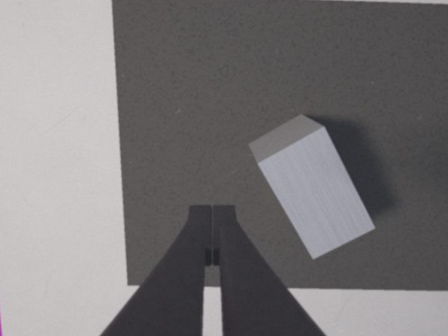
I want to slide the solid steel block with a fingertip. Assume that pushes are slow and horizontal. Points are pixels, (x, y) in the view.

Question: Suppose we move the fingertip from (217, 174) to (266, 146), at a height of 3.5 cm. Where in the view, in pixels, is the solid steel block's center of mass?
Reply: (306, 182)

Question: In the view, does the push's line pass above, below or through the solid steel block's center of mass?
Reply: Above it

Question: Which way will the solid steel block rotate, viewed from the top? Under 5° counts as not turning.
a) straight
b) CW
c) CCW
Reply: b
